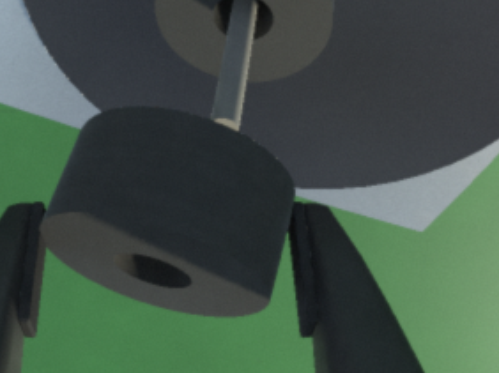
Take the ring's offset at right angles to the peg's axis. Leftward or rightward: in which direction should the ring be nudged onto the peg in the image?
Rightward
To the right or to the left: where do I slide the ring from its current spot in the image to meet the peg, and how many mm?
To the right, 5.9 mm
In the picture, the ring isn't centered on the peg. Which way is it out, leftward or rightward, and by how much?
Leftward, 5.9 mm
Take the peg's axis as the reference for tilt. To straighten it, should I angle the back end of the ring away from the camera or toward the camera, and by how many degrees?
Toward the camera, 9 degrees
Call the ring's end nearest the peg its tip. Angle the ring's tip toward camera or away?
away
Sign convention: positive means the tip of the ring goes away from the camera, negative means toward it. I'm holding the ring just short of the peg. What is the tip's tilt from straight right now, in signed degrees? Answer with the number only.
-9
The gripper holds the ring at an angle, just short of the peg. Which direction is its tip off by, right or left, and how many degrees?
Right, 5 degrees
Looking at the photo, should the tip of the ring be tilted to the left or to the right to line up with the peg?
To the left.
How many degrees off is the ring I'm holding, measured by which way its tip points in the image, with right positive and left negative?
5°
